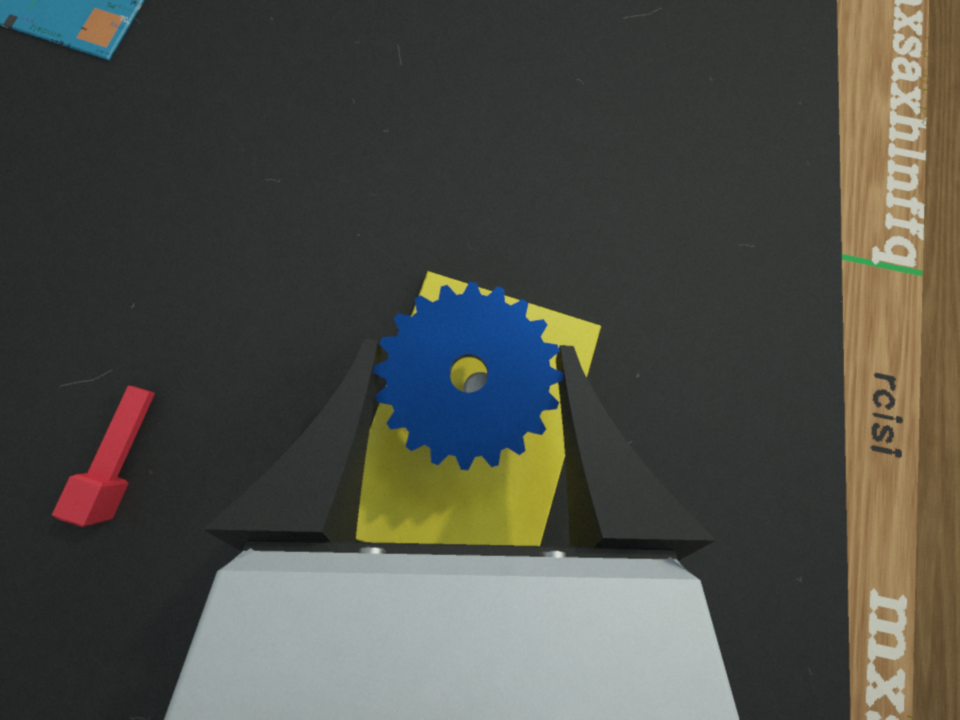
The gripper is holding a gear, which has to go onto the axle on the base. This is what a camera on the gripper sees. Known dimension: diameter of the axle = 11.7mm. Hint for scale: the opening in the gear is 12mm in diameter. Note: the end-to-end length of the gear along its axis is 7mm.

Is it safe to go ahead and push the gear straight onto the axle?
Not yet. Shift the gear 4 mm to the right and 4 mm toward the bottom of the picture. Then guide it straight on.
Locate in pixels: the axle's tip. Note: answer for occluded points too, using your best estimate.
(480, 388)
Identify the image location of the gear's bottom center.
(469, 375)
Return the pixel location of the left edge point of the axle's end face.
(466, 388)
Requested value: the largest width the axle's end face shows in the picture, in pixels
28 px
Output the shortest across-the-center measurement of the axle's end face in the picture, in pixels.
28 px
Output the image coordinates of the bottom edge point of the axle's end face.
(480, 402)
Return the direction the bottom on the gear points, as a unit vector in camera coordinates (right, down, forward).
[-0.01, 0.15, 0.99]
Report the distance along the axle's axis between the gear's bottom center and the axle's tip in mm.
Unclear when looking along the axis: about 0 to 12 mm. A side view would settle it.
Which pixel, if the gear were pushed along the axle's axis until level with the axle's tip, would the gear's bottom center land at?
(469, 377)
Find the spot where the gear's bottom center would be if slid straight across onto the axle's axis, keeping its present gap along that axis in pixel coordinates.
(480, 386)
